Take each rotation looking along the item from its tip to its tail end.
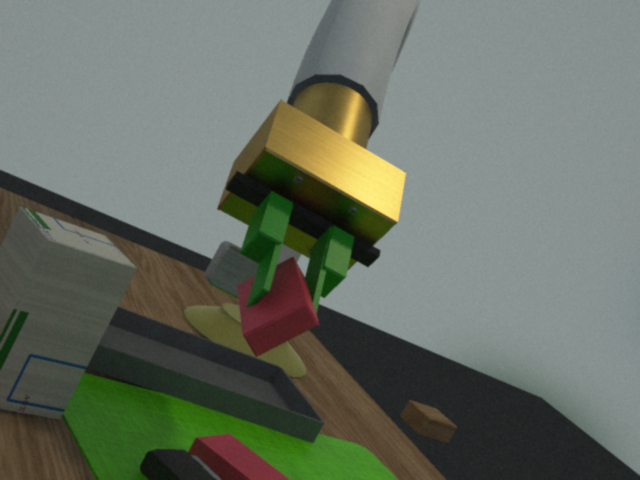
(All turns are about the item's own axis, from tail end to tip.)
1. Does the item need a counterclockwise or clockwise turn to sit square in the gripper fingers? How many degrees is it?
Counterclockwise, 32°

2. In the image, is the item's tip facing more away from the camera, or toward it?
Toward
